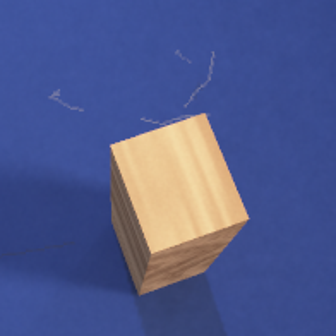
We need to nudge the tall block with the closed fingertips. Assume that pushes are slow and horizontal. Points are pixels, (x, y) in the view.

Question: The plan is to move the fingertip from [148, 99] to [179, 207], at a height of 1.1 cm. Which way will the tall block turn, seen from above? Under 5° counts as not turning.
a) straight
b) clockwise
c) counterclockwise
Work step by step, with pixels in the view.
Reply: In the view, it goes mostly down.
The center of mass is at [166, 220]. Projected to the push's height, it's at [159, 239].
The push's line passes right of the center of mass.
Pushing down, right of the center of mass, turns it clockwise.
Answer: b
